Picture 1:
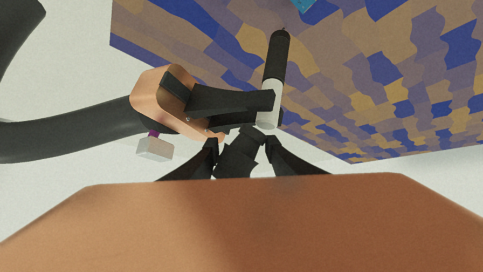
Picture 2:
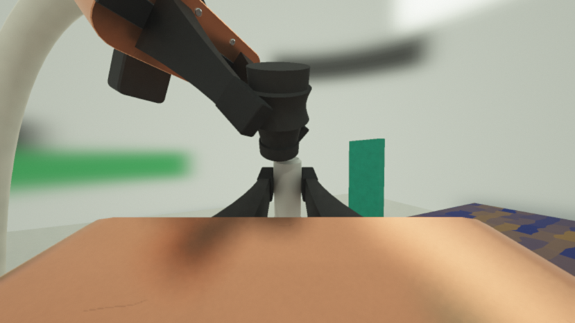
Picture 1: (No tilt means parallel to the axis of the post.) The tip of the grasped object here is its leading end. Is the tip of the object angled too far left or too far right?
Too far right

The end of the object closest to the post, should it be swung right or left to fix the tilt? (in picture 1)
It should be swung left.

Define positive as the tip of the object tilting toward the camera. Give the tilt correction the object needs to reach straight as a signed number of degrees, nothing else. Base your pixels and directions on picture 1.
-11

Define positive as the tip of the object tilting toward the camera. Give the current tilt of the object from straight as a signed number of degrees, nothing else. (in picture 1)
11

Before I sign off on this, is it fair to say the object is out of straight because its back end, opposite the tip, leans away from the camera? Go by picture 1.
Yes

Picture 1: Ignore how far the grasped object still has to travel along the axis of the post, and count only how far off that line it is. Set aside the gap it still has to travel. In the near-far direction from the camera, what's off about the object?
It's too near the camera.

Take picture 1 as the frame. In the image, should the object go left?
No

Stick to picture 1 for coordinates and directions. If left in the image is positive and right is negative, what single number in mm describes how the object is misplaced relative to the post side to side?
+9.3 mm
